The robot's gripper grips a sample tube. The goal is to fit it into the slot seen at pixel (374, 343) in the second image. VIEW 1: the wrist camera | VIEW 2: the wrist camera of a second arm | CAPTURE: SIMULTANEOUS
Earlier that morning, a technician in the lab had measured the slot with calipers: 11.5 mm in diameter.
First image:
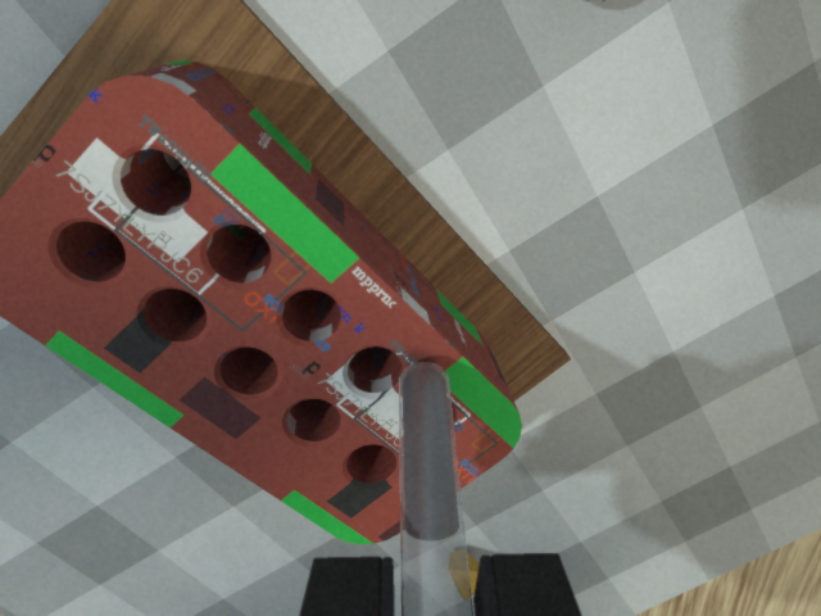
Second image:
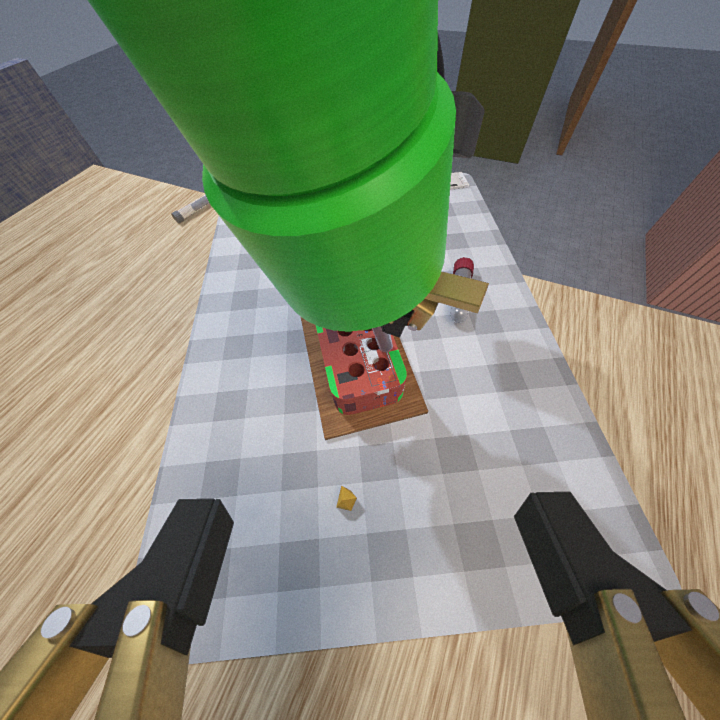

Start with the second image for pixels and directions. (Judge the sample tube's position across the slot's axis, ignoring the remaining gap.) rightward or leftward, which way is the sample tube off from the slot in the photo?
rightward
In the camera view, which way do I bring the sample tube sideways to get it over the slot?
To the left
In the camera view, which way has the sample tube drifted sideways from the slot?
To the right
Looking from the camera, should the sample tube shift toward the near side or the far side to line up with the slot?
Far side
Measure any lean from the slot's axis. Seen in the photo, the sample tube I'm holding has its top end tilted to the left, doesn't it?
Yes
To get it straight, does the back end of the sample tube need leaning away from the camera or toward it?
Away from the camera
